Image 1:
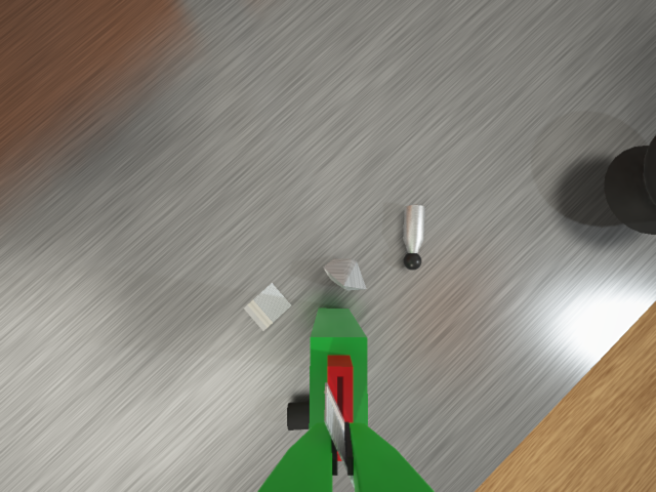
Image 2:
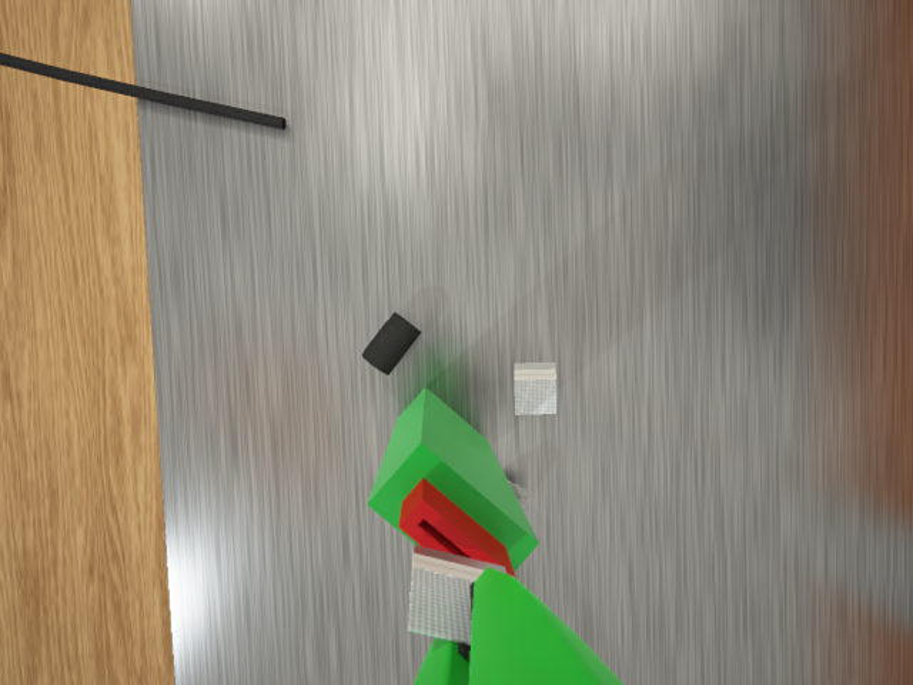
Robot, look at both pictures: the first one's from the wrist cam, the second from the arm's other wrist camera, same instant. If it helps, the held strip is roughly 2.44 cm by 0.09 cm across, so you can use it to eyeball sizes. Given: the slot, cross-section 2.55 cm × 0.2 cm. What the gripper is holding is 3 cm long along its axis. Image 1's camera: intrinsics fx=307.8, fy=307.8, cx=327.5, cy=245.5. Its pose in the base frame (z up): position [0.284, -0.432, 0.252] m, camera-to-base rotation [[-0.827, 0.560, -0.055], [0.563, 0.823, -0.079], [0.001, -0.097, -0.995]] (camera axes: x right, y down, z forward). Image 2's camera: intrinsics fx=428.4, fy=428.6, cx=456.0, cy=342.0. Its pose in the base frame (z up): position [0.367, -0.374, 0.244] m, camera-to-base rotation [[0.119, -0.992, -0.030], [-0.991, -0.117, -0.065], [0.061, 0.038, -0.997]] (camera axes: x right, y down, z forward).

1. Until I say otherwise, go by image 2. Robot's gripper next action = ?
Roll the held strip 25° clockwise, as seen from its rear end. Then slide it straight in.
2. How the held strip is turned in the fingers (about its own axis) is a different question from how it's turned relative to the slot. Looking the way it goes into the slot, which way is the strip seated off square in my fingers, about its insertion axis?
Counterclockwise
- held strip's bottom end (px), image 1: (340, 414)
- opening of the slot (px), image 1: (340, 413)
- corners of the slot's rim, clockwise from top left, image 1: (337, 377), (342, 377), (343, 450), (337, 450)
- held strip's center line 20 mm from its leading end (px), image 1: (343, 444)
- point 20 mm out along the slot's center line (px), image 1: (342, 443)
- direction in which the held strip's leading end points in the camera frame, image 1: [0.00, 0.10, 0.99]
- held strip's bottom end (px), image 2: (459, 557)
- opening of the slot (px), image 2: (457, 553)
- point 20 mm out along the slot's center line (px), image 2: (463, 601)
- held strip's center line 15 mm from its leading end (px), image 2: (464, 593)
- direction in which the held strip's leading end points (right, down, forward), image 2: [-0.07, -0.04, 1.00]
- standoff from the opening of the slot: 1.8 mm
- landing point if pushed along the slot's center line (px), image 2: (458, 553)
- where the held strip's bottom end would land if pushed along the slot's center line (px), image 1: (340, 412)
